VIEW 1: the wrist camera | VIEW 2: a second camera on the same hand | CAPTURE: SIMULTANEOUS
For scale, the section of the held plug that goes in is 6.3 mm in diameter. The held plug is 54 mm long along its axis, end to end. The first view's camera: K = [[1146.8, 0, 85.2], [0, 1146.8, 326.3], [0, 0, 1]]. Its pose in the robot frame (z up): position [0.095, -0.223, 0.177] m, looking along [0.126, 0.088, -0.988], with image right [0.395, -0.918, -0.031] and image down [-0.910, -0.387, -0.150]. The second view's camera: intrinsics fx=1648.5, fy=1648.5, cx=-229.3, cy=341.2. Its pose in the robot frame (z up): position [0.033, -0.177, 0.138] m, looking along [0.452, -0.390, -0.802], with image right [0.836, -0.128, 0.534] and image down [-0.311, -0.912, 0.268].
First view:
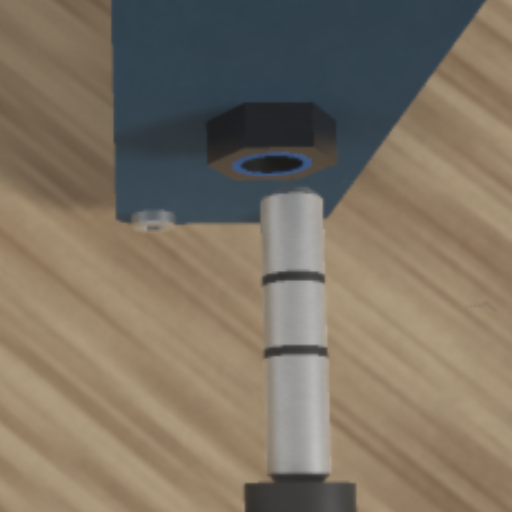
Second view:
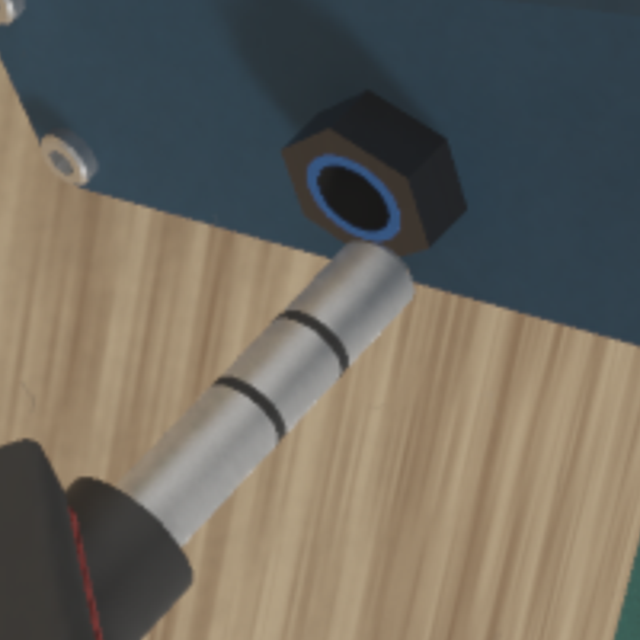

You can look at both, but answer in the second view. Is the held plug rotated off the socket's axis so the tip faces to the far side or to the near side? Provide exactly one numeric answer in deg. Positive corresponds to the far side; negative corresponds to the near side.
0.9
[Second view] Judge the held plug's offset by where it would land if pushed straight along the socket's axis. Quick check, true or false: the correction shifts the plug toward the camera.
False
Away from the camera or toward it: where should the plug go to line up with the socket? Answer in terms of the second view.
Away from it
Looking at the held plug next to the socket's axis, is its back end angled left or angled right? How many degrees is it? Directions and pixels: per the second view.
Right, 0.8 degrees
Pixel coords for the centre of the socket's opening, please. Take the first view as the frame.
[271, 164]
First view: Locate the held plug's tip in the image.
[290, 192]
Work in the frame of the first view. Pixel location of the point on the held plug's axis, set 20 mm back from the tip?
[296, 383]
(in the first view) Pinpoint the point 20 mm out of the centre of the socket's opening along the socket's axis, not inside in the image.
[276, 344]
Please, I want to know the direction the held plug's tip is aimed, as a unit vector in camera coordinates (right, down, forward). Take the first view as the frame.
[0.00, -0.99, 0.17]
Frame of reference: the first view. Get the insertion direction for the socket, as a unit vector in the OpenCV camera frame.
[0.00, -0.99, 0.15]
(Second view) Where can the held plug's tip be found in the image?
[384, 265]
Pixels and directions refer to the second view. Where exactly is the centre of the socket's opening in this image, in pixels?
[353, 198]
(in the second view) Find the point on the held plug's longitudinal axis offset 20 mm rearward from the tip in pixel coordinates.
[219, 439]
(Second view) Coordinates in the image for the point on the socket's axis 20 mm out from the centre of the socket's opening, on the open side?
[190, 360]
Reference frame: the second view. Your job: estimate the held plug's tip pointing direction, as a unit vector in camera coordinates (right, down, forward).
[0.71, -0.65, 0.28]
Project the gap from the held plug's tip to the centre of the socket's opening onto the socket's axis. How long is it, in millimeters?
5.0 mm
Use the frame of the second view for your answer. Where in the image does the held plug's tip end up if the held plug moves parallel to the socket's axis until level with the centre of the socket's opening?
[424, 224]
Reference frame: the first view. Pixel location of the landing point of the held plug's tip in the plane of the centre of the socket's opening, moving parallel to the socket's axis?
[289, 146]
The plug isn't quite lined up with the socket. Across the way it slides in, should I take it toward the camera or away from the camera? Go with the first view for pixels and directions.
away
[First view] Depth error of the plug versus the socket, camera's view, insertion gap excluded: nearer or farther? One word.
nearer
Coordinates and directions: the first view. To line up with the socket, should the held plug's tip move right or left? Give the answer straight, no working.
Left
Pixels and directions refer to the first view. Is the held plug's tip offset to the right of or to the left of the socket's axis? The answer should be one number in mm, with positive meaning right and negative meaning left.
1.9
